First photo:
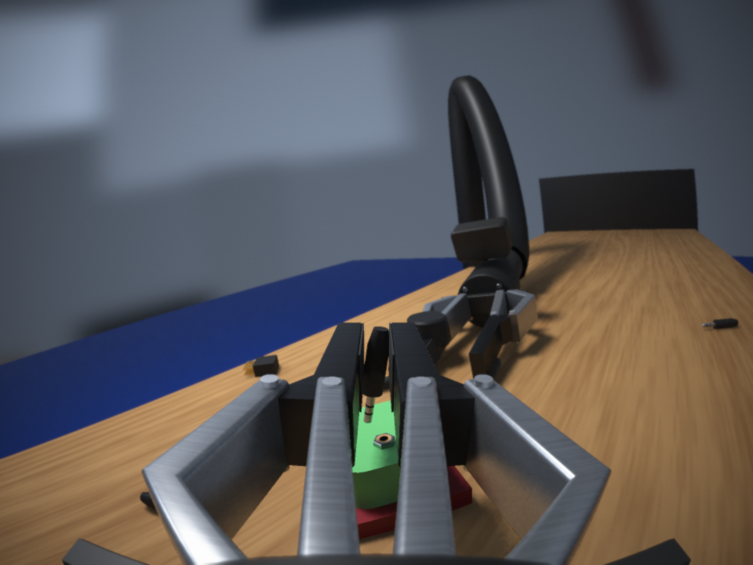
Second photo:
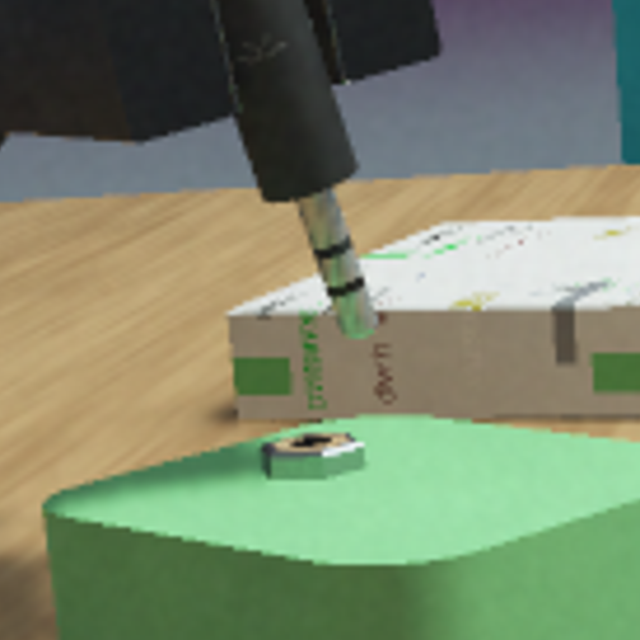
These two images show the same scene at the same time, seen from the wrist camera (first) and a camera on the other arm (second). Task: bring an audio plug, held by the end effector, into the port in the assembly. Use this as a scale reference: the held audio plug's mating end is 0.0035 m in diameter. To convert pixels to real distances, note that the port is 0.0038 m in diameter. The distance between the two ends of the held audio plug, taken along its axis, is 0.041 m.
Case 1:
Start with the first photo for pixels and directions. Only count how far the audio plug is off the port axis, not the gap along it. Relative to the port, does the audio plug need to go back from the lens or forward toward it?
Forward toward the lens, 1.3 mm.
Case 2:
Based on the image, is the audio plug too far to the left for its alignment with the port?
Yes
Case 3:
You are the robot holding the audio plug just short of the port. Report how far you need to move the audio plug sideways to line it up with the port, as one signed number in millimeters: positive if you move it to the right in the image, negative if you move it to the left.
+5.5 mm
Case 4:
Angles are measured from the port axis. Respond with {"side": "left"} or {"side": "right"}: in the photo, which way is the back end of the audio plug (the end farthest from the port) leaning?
{"side": "right"}
